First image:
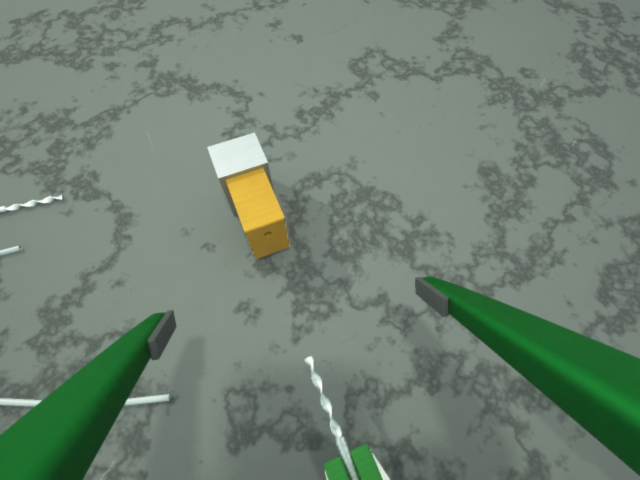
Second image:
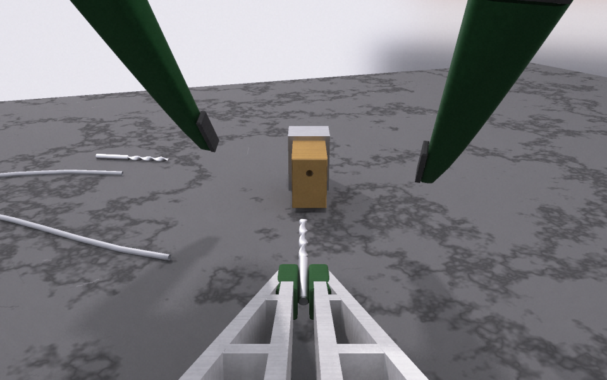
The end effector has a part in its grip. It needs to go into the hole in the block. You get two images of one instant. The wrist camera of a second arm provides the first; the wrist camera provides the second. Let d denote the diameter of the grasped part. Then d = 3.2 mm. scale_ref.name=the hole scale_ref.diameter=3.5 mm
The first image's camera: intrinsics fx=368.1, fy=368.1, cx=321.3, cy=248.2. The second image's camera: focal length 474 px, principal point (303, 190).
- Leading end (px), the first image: (308, 357)
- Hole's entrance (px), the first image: (267, 234)
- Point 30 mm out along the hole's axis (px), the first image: (292, 297)
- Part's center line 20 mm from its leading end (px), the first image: (330, 416)
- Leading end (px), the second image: (303, 220)
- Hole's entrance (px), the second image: (309, 173)
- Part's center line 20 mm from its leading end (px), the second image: (303, 248)
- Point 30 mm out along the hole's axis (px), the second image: (310, 200)
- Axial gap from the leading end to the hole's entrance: 54 mm
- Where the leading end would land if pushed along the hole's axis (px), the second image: (303, 167)
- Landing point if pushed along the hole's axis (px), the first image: (259, 233)
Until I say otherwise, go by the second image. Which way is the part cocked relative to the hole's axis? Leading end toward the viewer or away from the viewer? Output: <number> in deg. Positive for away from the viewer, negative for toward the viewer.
0
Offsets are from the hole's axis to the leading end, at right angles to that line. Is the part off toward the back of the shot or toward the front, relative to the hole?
Toward the front
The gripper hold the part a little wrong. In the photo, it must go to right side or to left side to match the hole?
Right side
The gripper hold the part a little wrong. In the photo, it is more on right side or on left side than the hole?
Left side
